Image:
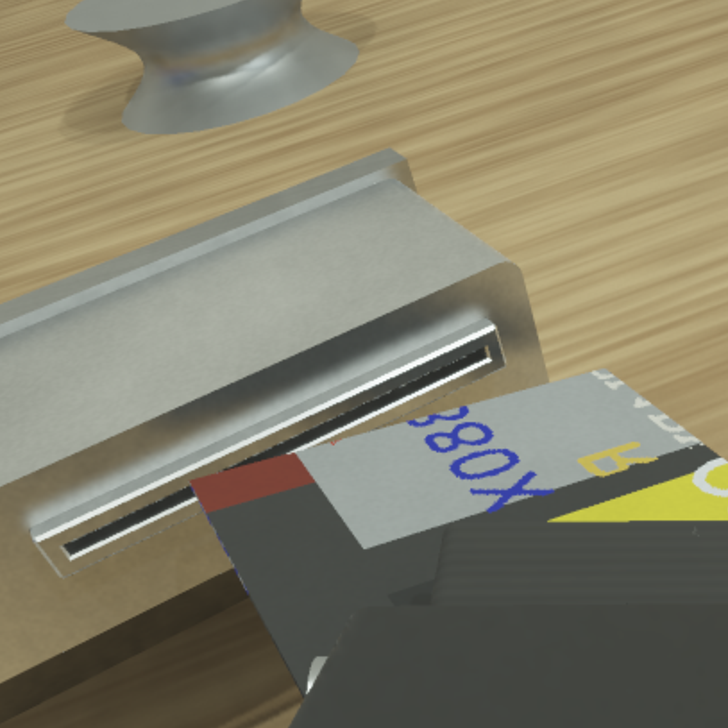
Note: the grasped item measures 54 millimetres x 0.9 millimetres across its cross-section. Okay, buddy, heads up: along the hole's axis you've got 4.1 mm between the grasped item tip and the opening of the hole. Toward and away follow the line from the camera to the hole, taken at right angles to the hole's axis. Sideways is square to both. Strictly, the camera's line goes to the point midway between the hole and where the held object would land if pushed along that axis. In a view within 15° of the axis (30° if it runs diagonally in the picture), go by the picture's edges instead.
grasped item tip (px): [413, 422]
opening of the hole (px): [289, 447]
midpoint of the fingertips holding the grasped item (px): [595, 618]
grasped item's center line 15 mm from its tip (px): [465, 478]
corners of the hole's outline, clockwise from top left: [69, 544], [480, 350], [483, 361], [77, 554]
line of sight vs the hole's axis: 31°
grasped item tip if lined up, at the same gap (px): [299, 462]
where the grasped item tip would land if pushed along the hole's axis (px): [401, 408]

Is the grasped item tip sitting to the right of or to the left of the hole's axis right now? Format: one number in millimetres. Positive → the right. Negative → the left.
14

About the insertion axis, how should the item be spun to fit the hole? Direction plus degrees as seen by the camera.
CCW 12°

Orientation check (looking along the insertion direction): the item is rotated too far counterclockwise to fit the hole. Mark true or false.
False
